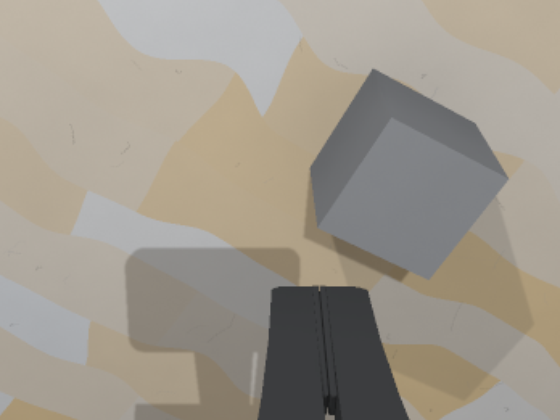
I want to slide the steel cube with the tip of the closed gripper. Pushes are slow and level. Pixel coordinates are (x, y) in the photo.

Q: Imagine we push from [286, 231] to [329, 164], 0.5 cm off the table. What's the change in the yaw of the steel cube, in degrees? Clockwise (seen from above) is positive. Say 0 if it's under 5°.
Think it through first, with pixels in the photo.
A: In the photo, it goes mostly up.
The center of mass is at [400, 172]. Projected to the push's height, it's at [392, 151].
The push's line passes left of the center of mass.
Pushing up, left of the center of mass, turns it clockwise.
Answer: 12
